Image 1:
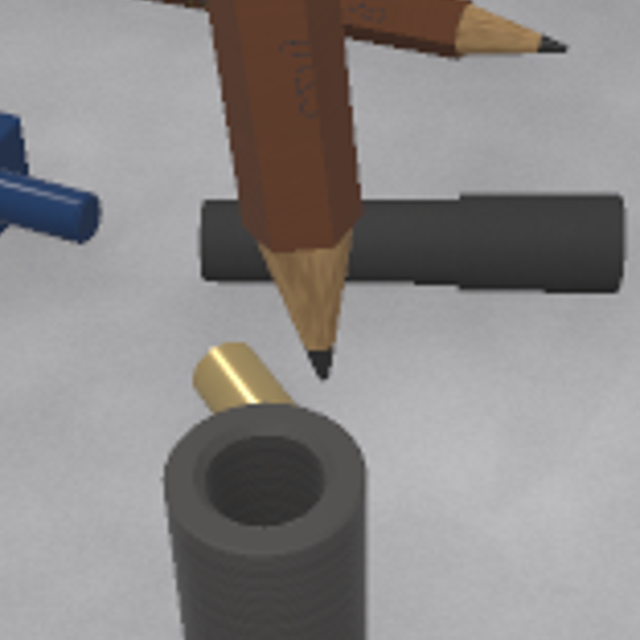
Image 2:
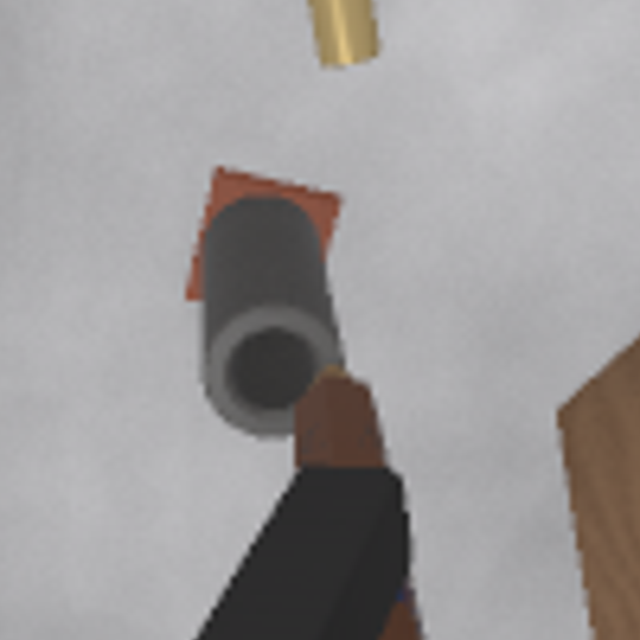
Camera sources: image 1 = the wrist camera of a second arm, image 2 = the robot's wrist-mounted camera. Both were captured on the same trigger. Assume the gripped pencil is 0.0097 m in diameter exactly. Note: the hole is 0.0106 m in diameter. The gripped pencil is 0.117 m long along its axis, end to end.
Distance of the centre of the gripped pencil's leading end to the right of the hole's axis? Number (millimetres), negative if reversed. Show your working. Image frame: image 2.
Leading end at [332, 364], hole at [274, 374]
Gap along the axis ≈ 6.2 mm
Pushed straight in, it lands at [327, 342]
Its miss has a component of 57.5 px to the right
Scale that way ≈ 8.18 px/mm
Offset = 57.5 / 8.18 = 7.0 mm
=> 7.0
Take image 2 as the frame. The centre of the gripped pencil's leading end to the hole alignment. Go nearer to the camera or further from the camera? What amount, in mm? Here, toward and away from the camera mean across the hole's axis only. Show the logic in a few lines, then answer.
Image 2: leading end at [332, 364], hole at [274, 374]
Image 1: leading end at [323, 377], hole at [264, 473]
Let g be the gap along the axis, d the offset away from image 2's camera, and s the offset to the right in image 2
s ≈ 7.0 mm
In image 2 it looks -0.3 mm out along the axis: 0.43 g + 0.9 d - 0.04 s = -0.3
In image 1 it looks 7.9 mm out along the axis: 0.66 g - 0.71 d + 0.24 s = 7.9
Solving: g = 6.2 mm, d = -3.0 mm
=> Further, 3.0 mm
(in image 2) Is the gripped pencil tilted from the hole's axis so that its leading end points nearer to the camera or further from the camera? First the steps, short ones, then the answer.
If it were straight, the gripped pencil would be seen about 25° from end-on
It's seen about 19° from end-on
Its back end leans 25 - 19 = 6° nearer to the camera, so its leading end points further from the camera
=> Further
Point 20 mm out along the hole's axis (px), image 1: [252, 306]
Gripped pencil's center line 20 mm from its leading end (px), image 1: [298, 185]
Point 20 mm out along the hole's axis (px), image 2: [284, 453]
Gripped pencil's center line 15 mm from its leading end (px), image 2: [336, 409]
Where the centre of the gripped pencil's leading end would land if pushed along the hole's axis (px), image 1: [325, 425]
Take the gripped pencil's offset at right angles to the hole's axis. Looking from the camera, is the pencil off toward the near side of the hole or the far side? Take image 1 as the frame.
Far side
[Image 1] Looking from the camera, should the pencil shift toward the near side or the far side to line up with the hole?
Near side
